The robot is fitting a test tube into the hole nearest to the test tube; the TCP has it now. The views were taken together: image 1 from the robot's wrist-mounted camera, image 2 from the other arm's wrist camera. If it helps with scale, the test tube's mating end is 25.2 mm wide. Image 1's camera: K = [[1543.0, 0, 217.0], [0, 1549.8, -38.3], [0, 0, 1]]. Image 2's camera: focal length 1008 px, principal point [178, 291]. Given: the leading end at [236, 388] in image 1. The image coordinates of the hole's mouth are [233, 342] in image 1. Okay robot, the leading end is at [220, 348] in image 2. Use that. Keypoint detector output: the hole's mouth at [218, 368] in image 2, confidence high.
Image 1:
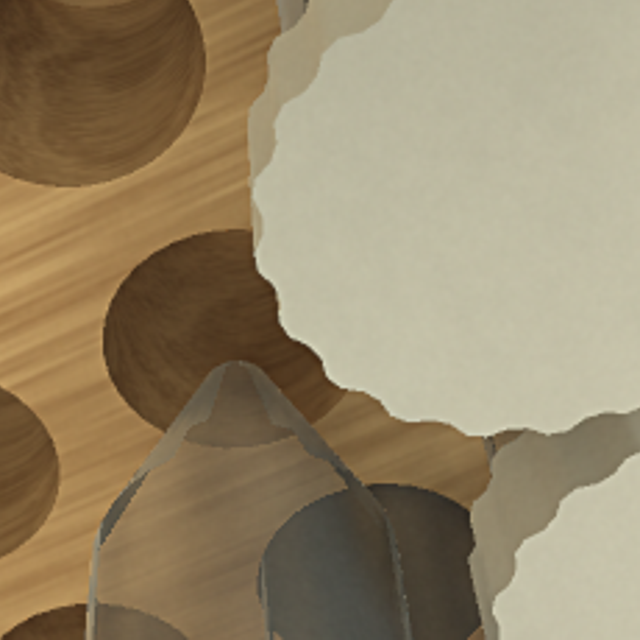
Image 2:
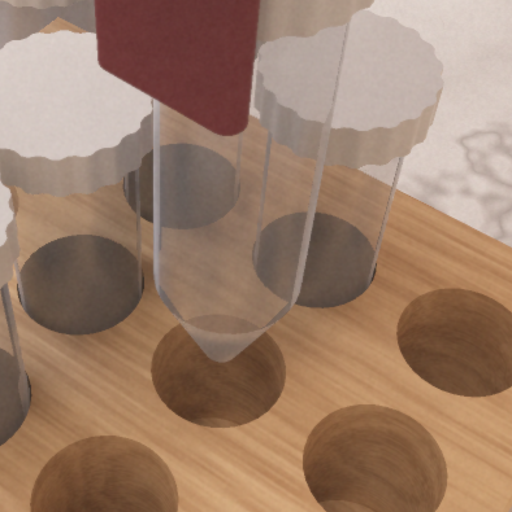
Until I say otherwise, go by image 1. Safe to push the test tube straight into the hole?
Yes. It's lined up and straight, so push it straight in.
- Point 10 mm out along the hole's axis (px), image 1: [236, 407]
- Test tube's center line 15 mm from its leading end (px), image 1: [241, 500]
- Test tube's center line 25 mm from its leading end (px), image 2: [228, 264]
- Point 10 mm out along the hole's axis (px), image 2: [220, 339]
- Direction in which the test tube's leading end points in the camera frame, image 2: [-0.02, 0.61, 0.80]
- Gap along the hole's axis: 6.8 mm
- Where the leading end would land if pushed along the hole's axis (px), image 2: [219, 367]
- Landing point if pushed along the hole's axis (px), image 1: [234, 344]
